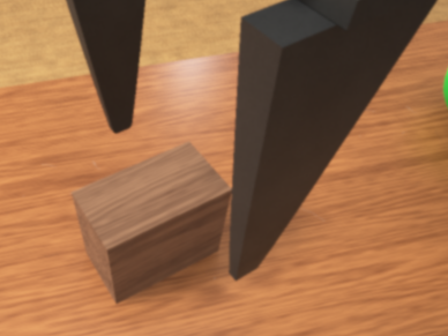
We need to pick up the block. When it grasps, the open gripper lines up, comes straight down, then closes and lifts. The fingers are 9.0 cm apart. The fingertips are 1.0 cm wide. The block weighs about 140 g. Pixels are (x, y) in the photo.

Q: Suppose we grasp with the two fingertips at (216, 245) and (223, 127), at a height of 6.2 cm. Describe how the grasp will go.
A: It slips out as the fingers close.
